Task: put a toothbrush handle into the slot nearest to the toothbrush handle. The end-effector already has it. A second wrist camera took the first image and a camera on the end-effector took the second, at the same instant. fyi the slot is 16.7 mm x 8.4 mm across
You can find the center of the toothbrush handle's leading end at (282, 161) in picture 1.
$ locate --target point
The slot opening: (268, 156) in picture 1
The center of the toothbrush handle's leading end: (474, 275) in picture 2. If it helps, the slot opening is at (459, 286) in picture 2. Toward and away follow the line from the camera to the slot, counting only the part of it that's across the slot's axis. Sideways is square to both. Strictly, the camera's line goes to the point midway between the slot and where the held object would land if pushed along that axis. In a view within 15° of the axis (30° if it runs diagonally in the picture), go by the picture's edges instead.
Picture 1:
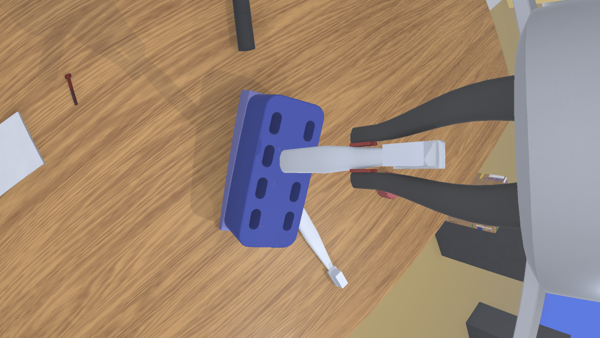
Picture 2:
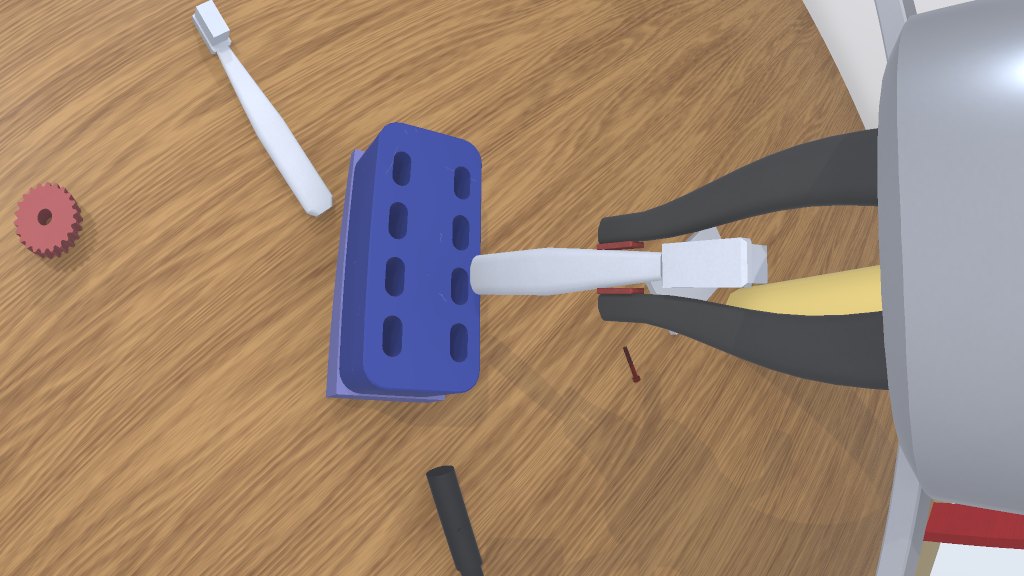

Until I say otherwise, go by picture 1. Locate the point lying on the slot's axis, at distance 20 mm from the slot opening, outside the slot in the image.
(280, 161)
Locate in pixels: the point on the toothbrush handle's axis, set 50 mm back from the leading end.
(326, 159)
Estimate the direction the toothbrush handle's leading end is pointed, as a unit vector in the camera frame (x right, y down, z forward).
[-0.53, 0.00, 0.85]
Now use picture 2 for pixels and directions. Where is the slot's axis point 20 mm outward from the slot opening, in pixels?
(482, 275)
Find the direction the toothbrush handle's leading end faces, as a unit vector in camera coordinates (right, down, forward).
[-0.53, 0.00, 0.85]
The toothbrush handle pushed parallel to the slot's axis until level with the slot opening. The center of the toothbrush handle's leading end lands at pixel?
(454, 284)
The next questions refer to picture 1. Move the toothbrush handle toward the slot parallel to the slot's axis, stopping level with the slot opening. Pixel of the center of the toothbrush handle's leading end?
(271, 156)
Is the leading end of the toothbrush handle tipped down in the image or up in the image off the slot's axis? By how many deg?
down, 12.0°
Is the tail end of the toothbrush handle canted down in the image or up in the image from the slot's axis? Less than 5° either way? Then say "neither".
up
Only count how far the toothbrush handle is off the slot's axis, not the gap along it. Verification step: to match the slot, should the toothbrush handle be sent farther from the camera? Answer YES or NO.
NO
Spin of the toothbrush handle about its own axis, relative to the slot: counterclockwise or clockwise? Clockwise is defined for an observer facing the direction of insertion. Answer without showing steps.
counterclockwise
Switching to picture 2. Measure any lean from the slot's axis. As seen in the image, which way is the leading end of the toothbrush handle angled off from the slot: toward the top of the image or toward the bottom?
top
